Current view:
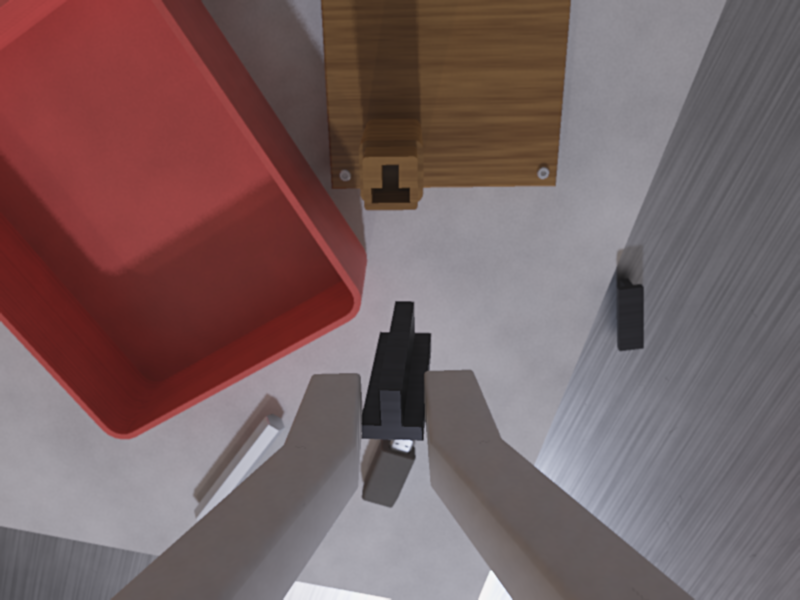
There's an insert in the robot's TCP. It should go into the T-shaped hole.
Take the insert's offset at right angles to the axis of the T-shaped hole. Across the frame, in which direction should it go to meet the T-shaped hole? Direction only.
left
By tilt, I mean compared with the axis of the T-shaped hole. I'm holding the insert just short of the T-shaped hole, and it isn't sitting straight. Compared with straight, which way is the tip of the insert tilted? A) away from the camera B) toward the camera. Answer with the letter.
B
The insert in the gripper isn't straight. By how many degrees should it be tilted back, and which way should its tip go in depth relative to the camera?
4°, tip away from the camera
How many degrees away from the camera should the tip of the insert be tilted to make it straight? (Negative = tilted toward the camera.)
4°
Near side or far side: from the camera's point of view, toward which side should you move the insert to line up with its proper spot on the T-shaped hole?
Near side
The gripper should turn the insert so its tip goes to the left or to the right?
So the tip goes to the left.
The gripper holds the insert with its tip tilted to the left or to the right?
The tip is tilted to the right.
